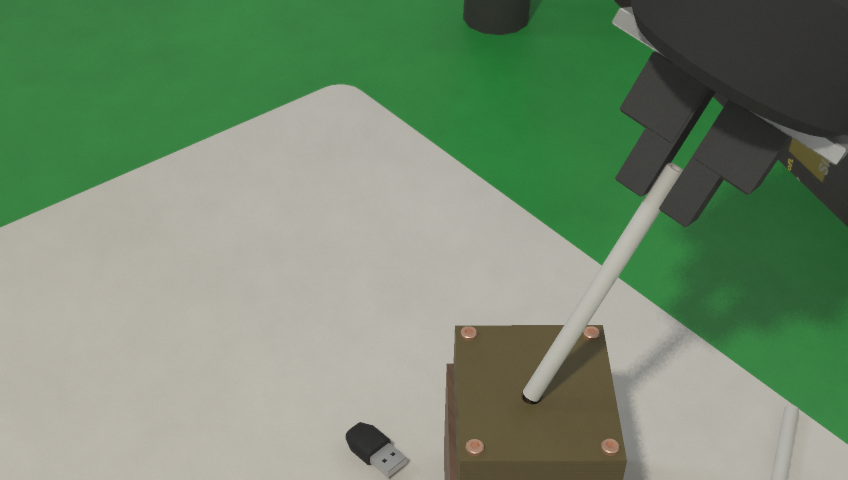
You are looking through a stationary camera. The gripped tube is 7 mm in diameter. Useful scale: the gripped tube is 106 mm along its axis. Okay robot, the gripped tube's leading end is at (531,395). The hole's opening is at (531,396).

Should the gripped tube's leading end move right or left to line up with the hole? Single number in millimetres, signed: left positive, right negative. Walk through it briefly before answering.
Tip at (531,395), hole at (531,396)
Gap along the axis ≈ 3.5 mm
Pushed straight in, it lands at (530,401)
Its miss has a component of 1.0 px left
Scale that way ≈ 2.61 px/mm
Offset = 1.0 / 2.61 = 0.4 mm
Answer: -0.4
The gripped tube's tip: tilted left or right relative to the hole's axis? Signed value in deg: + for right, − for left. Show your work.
Tip at (531,395)
50 mm back along its center line: (595,294)
If it were straight, that would be at (541,302)
The difference has a component of 53.6 px right
At about 2.83 px/mm, that's 53.6 / 2.83 = 18.9 mm
Its tail end leans asin(18.9 / 50) = 22° that way, so its tip points left
Answer: -22
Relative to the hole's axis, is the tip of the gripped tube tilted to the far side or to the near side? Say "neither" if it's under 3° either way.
Near side
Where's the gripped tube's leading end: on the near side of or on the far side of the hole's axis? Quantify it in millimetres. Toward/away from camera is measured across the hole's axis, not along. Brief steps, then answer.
Tip at (531,395), hole at (531,396)
Gap along the axis ≈ 3.5 mm
Pushed straight in, it lands at (530,401)
Its miss has a component of 5.2 px to the near side
Scale that way ≈ 1.99 px/mm
Offset = 5.2 / 1.99 = 2.6 mm
Answer: Near side, 2.6 mm
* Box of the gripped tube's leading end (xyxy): [522, 388, 539, 401]
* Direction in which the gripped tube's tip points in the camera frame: [-0.42, 0.79, 0.45]
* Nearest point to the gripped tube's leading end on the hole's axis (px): (532,390)
